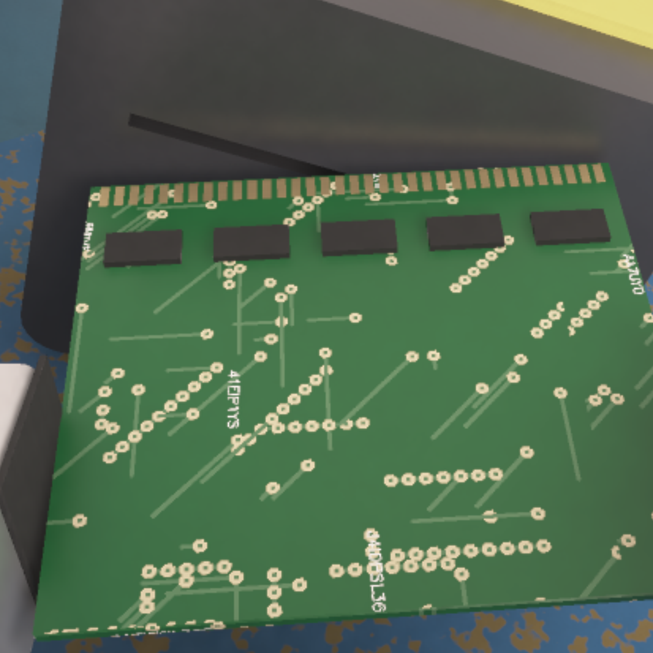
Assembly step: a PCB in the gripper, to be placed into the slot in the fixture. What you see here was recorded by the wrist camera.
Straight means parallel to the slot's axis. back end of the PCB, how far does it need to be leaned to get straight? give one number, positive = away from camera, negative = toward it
-10°
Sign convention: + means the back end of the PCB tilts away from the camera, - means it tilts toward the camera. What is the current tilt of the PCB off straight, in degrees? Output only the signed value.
+10
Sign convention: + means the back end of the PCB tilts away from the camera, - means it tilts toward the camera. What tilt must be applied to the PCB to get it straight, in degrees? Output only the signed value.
-10
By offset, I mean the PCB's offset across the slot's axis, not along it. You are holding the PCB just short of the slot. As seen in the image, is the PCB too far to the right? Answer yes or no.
No
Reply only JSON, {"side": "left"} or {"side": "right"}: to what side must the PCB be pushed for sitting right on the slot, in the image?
{"side": "right"}
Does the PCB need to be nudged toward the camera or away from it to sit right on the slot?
Away from it
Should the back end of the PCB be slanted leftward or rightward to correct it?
It should be slanted leftward.
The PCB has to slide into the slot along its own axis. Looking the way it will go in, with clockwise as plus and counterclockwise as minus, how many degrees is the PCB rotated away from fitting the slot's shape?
-18°
